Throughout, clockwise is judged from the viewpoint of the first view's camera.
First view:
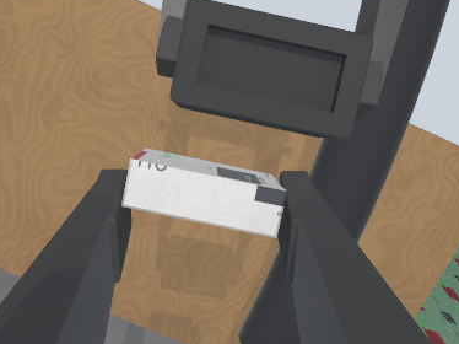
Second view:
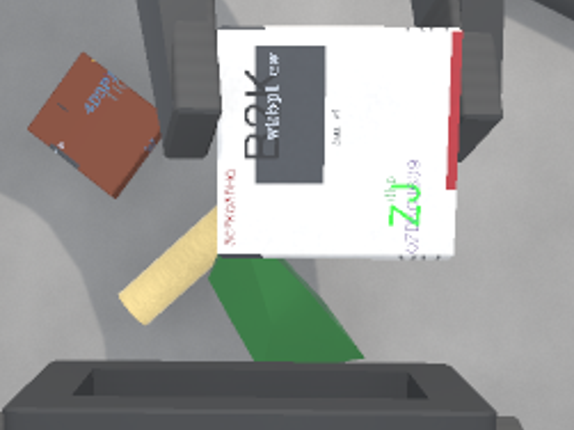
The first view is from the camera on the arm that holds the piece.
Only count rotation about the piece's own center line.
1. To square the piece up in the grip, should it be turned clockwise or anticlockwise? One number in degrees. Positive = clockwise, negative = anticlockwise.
-11
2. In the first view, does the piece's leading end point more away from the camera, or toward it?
Away
